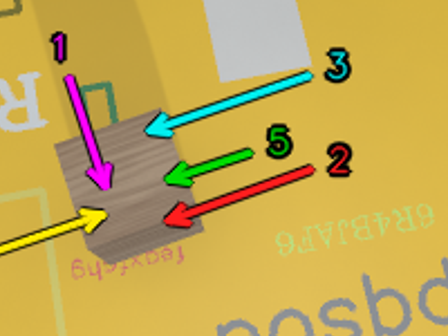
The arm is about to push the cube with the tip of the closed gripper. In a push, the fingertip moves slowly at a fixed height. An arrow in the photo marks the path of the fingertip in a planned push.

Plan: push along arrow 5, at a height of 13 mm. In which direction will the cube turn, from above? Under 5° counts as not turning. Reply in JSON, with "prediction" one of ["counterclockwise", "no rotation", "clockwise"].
{"prediction": "no rotation"}
